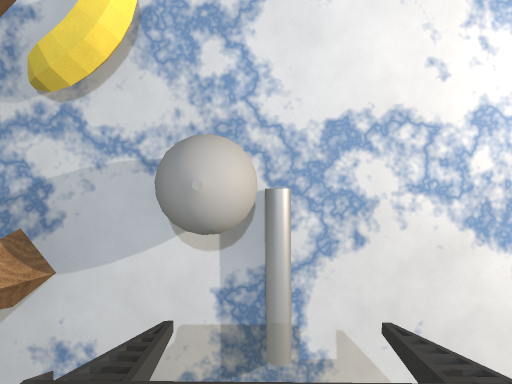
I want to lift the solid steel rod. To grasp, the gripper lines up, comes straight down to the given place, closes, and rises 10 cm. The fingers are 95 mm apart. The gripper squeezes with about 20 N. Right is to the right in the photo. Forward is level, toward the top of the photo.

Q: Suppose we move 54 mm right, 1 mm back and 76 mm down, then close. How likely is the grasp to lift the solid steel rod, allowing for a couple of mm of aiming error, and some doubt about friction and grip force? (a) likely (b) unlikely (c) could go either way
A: b

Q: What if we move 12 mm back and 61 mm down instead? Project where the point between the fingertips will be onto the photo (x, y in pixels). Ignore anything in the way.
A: (270, 299)

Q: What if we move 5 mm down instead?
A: (276, 322)

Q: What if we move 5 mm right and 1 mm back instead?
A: (287, 329)
